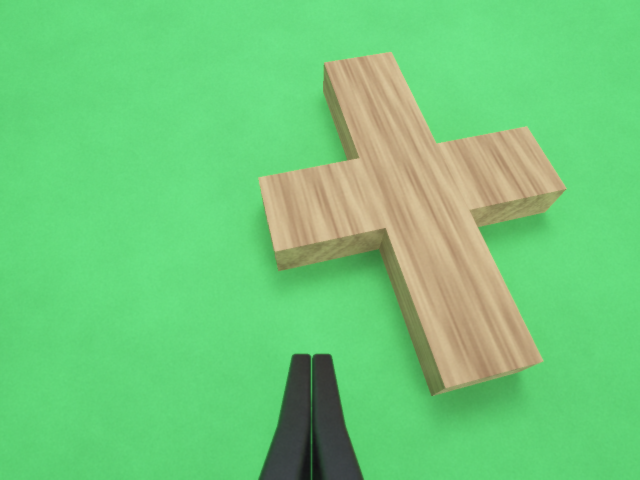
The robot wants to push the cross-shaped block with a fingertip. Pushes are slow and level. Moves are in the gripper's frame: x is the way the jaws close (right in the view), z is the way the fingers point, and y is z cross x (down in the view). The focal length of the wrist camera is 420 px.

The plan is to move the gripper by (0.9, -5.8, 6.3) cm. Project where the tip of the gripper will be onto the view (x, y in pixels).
(335, 152)

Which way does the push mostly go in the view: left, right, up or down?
up

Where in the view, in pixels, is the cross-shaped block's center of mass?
(408, 195)

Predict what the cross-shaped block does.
It slides, and turns clockwise by about 40° (seen from above).

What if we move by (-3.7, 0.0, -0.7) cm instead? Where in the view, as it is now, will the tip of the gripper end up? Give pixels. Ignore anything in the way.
(173, 407)
